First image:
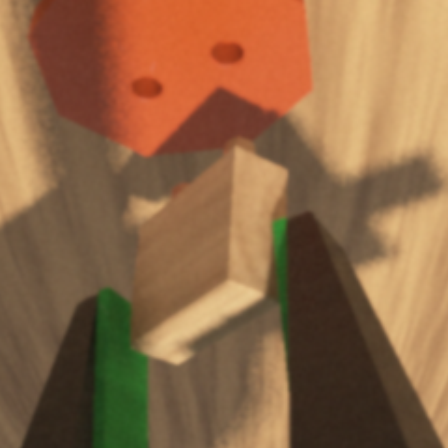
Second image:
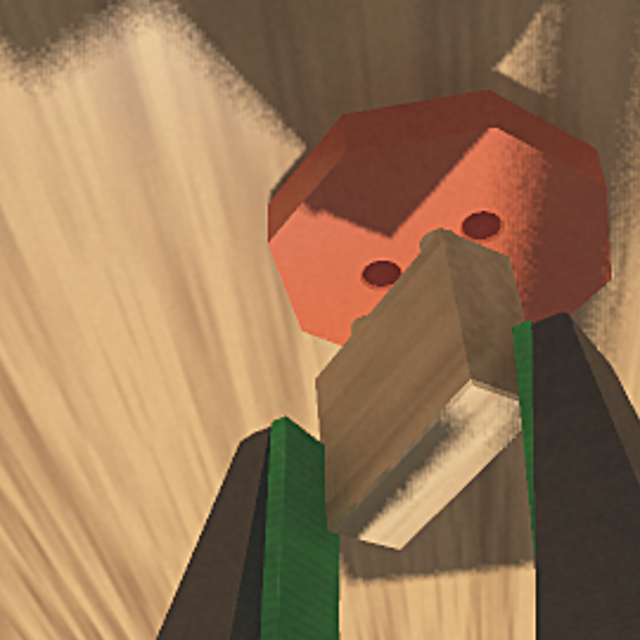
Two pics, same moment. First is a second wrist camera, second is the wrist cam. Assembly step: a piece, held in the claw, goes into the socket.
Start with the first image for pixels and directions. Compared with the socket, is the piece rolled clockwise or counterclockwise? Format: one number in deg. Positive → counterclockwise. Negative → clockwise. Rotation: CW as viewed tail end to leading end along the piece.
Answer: 24

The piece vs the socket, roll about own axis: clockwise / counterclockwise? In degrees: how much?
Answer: Counterclockwise, 24°

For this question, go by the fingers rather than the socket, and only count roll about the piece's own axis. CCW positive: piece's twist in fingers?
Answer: +25°

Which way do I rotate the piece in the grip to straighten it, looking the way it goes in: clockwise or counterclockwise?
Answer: clockwise

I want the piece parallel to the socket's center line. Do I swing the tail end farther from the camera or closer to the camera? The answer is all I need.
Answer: Closer

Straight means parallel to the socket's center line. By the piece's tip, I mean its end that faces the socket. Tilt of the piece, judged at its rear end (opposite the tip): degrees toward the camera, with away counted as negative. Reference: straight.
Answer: -4°

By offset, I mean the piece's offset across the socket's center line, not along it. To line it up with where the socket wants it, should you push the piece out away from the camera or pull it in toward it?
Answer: Pull in
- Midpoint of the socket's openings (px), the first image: [185, 72]
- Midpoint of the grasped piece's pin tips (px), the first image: [211, 168]
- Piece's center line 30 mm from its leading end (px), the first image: [200, 326]
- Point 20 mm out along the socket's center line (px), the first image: [180, 159]
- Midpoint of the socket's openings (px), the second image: [431, 252]
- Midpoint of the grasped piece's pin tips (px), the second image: [403, 283]
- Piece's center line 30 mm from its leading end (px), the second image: [433, 472]
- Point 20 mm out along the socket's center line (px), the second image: [444, 363]
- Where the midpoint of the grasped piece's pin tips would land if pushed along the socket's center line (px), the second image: [395, 206]
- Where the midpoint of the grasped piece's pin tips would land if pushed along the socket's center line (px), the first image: [213, 109]

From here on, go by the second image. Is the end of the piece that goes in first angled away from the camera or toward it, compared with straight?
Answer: away

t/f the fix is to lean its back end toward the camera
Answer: false
